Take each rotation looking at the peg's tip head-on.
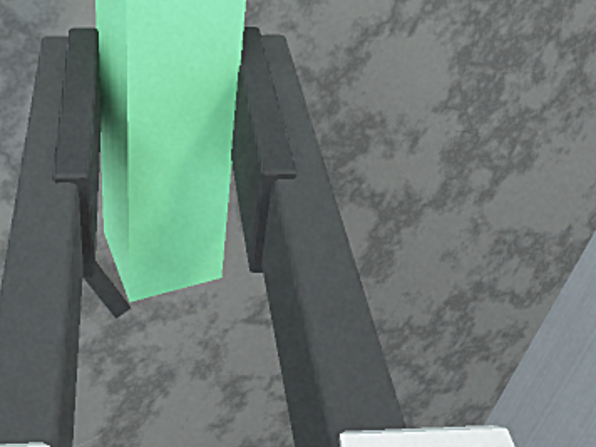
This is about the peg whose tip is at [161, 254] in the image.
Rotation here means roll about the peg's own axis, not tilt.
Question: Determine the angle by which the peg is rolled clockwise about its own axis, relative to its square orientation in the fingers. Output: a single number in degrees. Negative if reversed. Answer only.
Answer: 16
